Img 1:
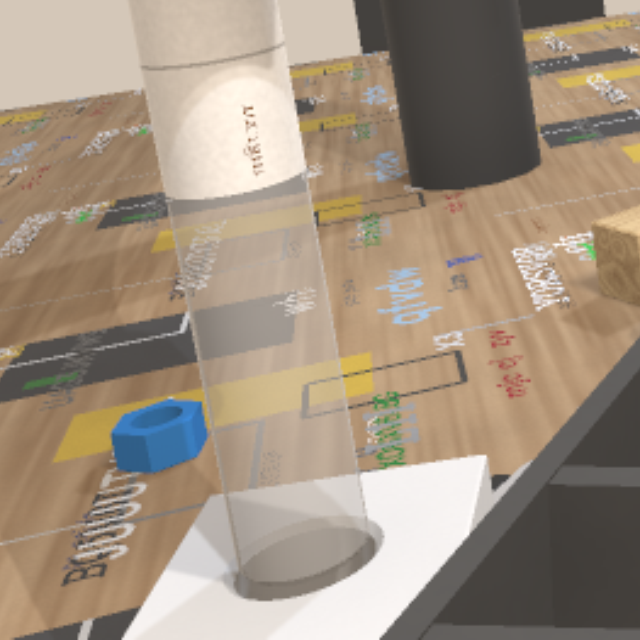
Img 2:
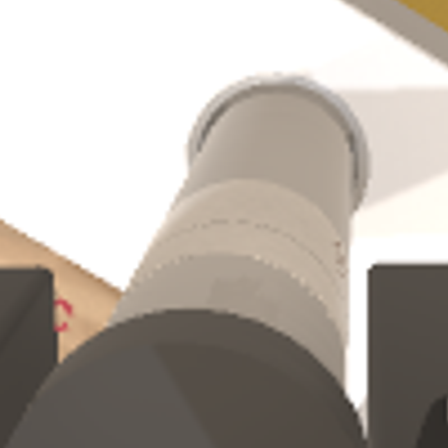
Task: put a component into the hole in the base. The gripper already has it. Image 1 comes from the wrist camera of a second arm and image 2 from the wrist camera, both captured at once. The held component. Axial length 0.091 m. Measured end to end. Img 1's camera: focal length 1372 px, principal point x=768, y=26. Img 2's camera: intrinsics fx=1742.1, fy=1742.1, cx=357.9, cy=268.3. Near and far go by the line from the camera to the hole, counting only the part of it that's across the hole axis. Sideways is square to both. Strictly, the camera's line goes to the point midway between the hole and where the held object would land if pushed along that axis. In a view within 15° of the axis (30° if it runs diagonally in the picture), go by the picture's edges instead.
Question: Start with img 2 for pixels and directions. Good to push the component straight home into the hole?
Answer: Yes. It's lined up and straight, so slide it straight in.
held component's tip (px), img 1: x=305, y=553
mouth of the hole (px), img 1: x=304, y=555
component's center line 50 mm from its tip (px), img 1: x=228, y=135
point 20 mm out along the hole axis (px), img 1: x=275, y=393
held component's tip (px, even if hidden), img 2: x=277, y=166
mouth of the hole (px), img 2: x=277, y=164
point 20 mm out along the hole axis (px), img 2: x=267, y=207
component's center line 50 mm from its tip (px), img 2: x=242, y=297
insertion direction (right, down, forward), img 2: [0.00, -0.24, 0.97]
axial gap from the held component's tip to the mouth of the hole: 0.2 mm
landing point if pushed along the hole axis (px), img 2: x=277, y=166
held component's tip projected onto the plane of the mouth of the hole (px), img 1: x=306, y=555
